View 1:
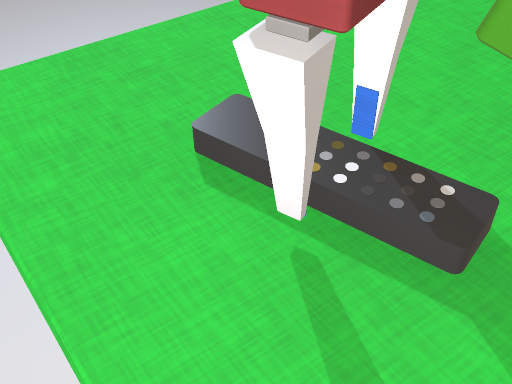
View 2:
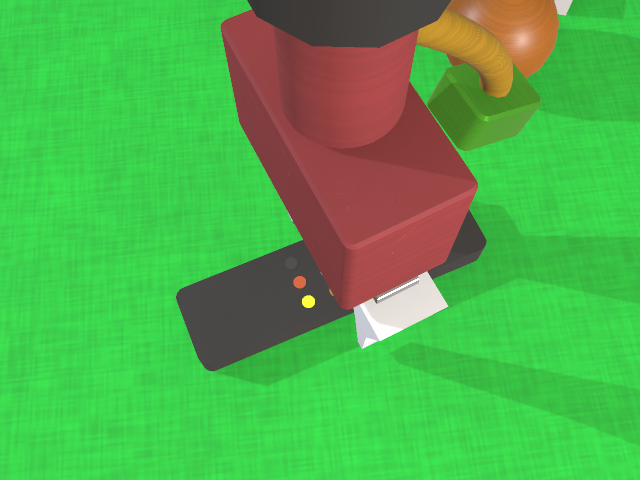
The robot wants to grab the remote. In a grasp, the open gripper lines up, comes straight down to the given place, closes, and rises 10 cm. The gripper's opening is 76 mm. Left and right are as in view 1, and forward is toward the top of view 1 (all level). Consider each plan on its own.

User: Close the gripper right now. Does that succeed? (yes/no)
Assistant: yes

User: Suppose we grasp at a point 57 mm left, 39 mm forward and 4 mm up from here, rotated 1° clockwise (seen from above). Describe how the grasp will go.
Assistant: It's held firmly, and lifts cleanly.

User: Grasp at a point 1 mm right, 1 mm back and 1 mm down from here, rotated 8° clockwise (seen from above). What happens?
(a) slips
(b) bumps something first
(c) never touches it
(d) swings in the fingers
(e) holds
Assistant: e

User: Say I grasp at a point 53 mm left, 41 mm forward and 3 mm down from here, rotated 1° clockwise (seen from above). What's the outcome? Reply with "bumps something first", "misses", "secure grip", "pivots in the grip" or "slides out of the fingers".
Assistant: secure grip

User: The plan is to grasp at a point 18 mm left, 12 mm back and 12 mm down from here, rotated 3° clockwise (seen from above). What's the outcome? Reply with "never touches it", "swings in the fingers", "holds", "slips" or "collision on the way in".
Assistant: collision on the way in

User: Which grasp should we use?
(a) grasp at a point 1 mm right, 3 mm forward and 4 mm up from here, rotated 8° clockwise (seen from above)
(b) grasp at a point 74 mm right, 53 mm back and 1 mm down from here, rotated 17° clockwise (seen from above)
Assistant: (a)

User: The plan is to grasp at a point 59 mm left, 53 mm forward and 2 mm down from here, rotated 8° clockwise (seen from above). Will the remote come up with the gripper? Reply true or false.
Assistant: true
